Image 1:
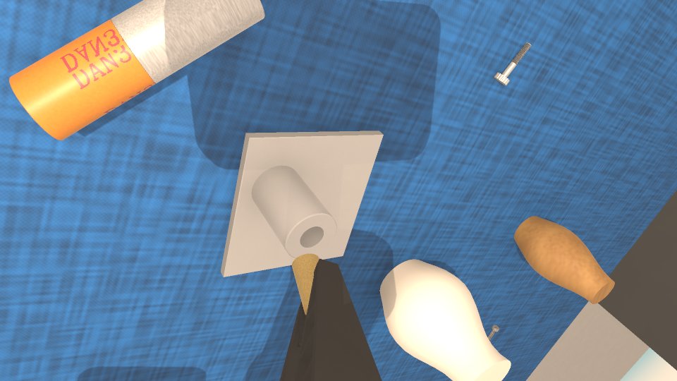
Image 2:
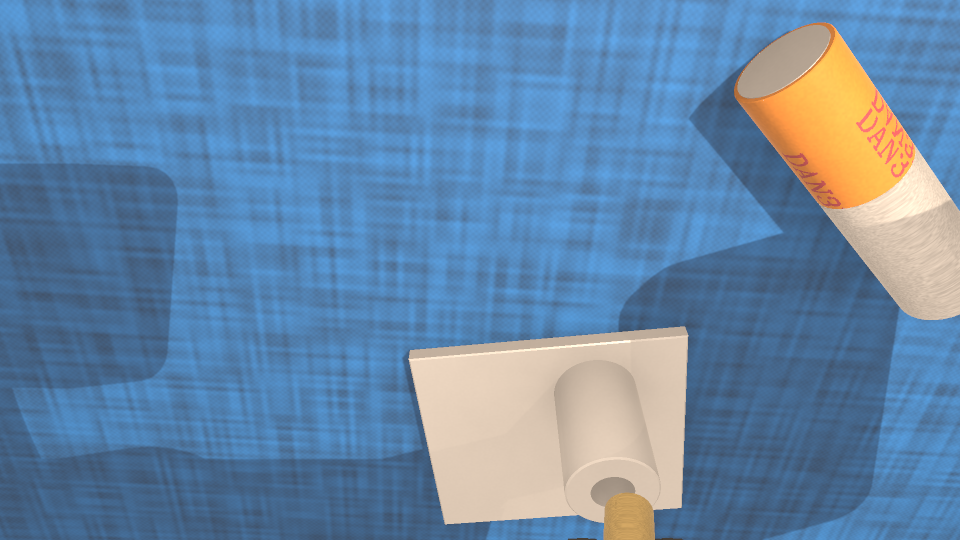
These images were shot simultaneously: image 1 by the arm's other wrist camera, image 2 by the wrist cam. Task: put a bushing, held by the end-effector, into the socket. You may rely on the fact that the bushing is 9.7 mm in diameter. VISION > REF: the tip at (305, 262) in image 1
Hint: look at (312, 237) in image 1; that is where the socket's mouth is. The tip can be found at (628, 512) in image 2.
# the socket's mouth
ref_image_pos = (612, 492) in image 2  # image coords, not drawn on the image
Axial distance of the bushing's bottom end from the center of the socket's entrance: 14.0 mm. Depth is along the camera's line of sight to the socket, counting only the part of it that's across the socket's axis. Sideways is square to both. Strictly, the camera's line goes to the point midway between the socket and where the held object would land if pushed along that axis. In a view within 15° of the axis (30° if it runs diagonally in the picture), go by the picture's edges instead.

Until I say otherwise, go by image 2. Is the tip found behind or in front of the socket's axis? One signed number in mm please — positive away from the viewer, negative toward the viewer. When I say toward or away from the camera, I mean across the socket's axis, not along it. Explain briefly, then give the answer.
Image 2: tip at (628, 512), socket at (612, 492)
Image 1: tip at (305, 262), socket at (312, 237)
Let g be the gap along the axis, d the offset away from image 2's camera, and s the offset to the right in image 2
s ≈ 2.6 mm
In image 2 it looks 4.2 mm out along the axis: 0.76 g + 0.65 d - 0.01 s = 4.2
In image 1 it looks -6.9 mm across the axis (right is positive): 0.83 d + 0.55 s = -6.9
Solving: g = 14.1 mm, d = -10.0 mm
So: -10.0

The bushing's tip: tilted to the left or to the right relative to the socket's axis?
right

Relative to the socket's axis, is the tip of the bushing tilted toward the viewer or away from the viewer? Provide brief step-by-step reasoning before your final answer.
If it were straight, the bushing would be seen about 51° from end-on
It's seen about 40° from end-on
Its rear end leans 51 - 40 = 11° toward the viewer, so its tip points away from the viewer
So: away
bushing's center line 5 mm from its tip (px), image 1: (309, 274)
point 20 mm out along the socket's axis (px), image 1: (337, 272)
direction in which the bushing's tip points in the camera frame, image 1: [-0.28, -0.67, 0.68]
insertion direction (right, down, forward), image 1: [-0.49, -0.55, 0.67]
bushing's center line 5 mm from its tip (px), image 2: (629, 529)
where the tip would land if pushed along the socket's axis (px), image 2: (618, 459)
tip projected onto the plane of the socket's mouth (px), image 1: (288, 237)

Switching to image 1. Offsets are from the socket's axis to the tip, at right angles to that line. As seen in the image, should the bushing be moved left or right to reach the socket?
Right

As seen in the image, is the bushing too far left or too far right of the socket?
Too far left
